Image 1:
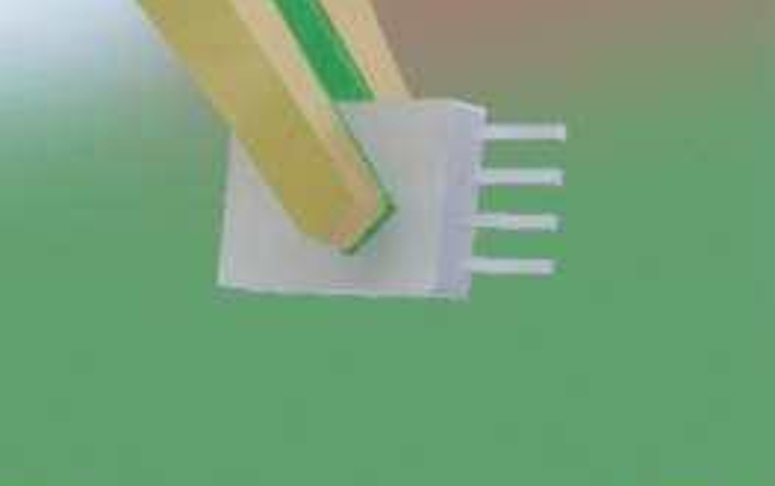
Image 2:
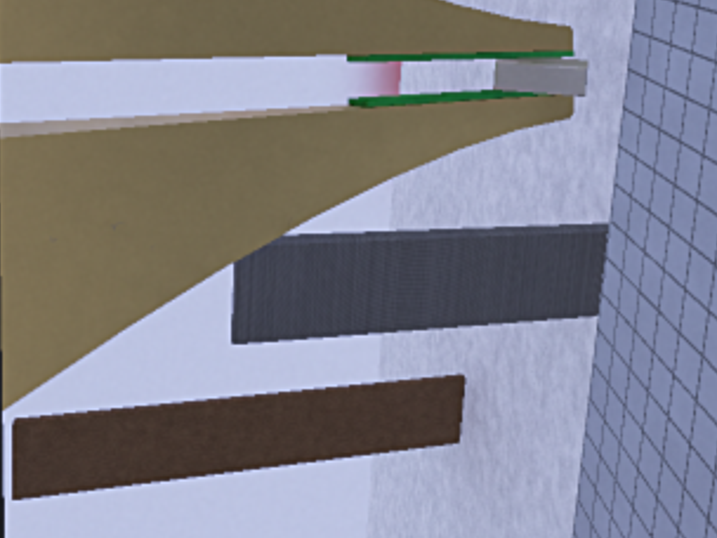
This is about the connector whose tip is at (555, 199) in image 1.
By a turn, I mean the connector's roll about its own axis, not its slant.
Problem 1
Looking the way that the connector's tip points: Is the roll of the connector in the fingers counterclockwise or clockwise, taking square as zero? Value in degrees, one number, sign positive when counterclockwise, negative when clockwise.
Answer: -5
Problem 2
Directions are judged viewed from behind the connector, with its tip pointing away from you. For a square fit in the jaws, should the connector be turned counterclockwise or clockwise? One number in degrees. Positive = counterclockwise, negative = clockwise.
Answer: 5
